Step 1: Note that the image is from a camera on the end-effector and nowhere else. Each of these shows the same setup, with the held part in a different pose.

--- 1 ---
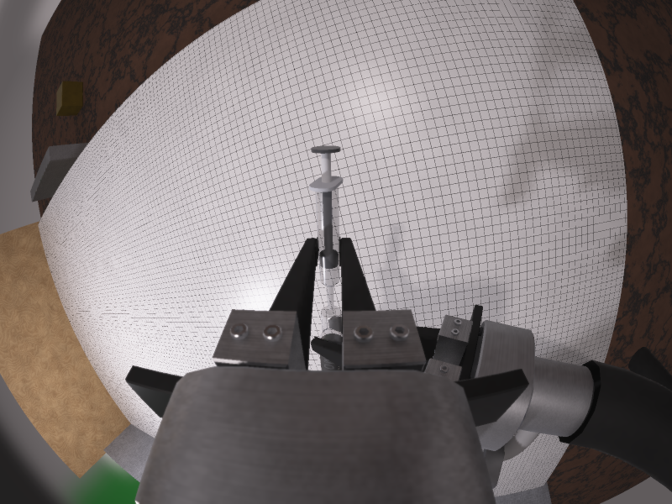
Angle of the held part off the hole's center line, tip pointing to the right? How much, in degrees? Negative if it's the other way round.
0

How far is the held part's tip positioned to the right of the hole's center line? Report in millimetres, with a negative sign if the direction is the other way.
0
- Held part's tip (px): [330, 308]
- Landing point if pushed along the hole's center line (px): [330, 311]

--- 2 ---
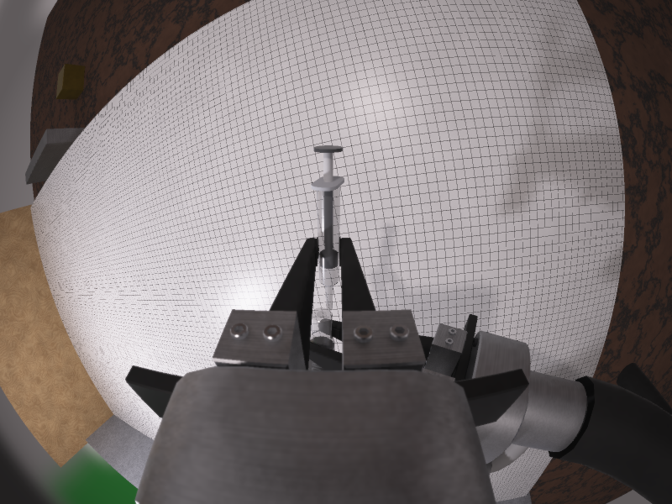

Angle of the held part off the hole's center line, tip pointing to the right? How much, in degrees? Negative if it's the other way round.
2

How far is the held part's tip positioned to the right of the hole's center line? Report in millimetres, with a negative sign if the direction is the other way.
4
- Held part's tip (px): [329, 308]
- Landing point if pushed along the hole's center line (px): [329, 308]

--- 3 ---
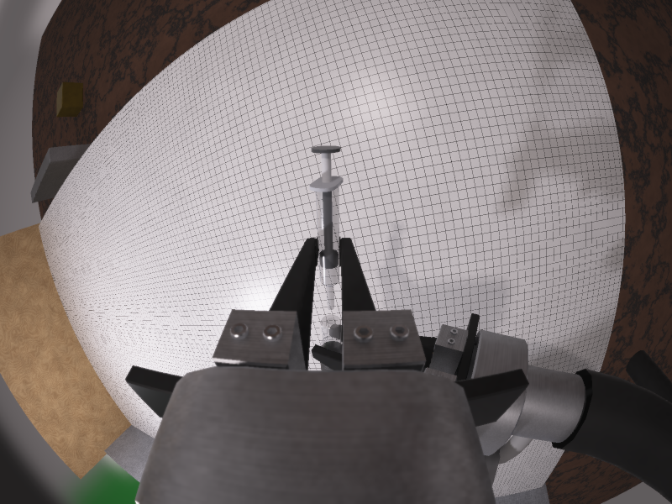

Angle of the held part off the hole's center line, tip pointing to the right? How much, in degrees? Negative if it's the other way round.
0

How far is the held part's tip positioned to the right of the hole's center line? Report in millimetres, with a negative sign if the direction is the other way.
0
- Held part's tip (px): [330, 308]
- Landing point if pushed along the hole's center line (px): [331, 321]

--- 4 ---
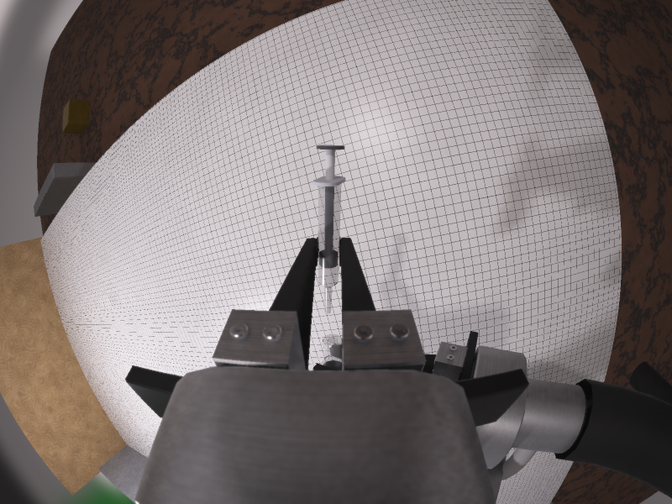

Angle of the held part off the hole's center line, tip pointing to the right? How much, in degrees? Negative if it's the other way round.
-2

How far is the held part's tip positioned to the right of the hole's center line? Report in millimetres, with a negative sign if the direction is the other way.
-2
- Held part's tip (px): [327, 311]
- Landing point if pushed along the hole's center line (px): [329, 340]
